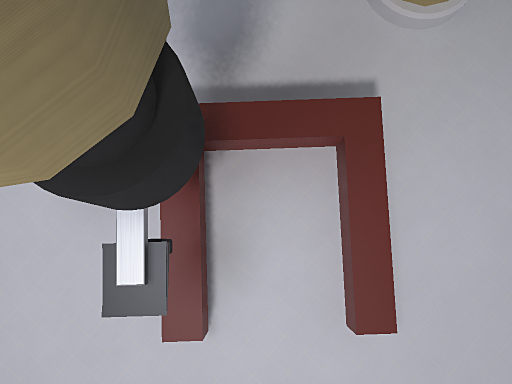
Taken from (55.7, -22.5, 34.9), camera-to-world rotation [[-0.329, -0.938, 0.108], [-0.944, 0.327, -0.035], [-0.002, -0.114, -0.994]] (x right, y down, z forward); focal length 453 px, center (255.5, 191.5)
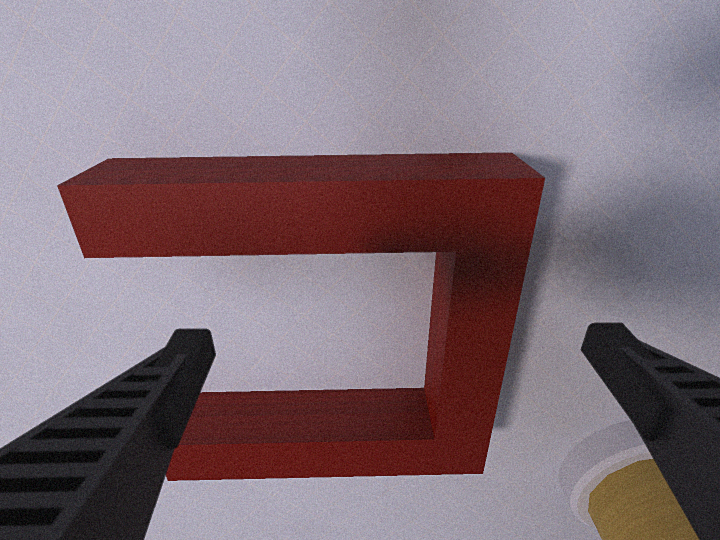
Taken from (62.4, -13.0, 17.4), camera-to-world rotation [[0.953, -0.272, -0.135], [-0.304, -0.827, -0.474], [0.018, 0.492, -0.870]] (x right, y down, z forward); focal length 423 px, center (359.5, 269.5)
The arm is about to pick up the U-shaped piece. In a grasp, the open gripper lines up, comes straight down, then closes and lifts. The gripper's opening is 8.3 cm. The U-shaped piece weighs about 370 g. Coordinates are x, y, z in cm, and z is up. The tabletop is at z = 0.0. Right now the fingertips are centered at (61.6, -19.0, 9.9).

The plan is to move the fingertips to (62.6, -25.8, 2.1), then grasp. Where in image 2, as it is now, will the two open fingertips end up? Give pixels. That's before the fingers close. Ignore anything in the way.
(351, 337) and (531, 334)

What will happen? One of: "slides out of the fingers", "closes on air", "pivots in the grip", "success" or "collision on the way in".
success

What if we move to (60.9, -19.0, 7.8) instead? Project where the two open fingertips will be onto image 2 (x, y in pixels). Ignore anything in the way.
(214, 297) and (520, 293)

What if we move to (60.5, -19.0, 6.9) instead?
(210, 283) and (495, 279)

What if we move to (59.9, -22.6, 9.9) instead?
(219, 457) and (526, 452)

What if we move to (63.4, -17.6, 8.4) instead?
(274, 234) and (625, 230)

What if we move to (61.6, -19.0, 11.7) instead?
(187, 402) and (627, 395)

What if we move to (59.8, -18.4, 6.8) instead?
(179, 271) and (468, 267)
